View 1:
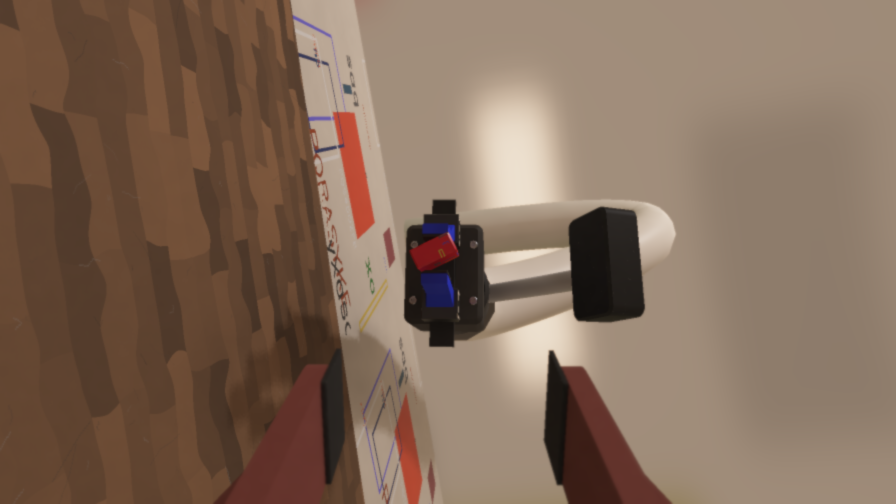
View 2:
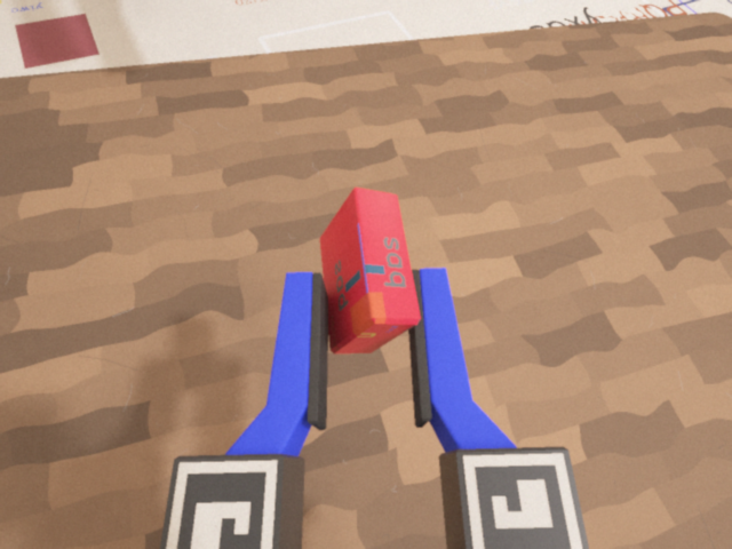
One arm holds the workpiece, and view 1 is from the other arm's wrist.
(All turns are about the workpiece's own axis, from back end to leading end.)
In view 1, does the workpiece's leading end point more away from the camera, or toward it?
toward

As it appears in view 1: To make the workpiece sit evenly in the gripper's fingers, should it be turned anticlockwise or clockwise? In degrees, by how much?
clockwise, 27°

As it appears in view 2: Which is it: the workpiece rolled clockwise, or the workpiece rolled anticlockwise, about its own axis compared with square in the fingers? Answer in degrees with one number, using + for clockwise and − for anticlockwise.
27
